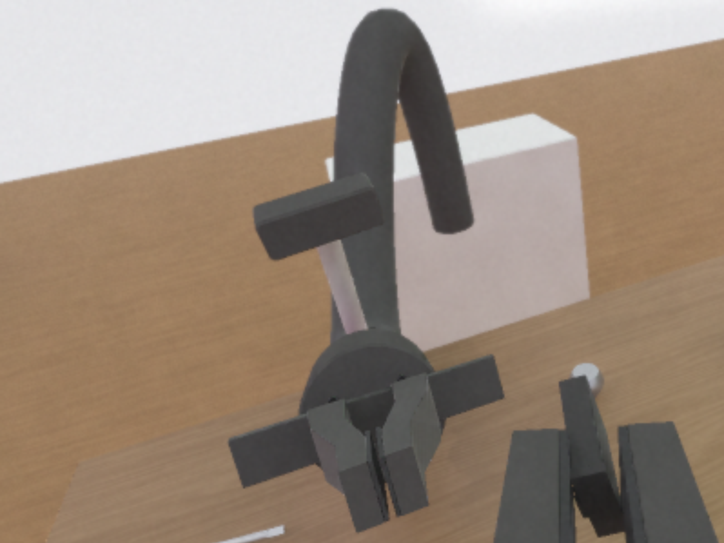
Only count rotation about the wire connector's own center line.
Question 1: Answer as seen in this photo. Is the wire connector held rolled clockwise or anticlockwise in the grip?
anticlockwise
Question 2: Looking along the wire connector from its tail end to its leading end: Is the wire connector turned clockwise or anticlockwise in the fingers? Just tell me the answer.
anticlockwise
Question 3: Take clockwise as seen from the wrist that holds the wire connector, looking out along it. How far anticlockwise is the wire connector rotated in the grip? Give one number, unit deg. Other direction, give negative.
10.8
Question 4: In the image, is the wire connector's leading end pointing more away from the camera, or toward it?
away
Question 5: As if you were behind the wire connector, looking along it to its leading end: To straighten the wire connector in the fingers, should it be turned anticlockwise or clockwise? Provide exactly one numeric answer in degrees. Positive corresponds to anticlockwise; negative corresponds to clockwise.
-10.8
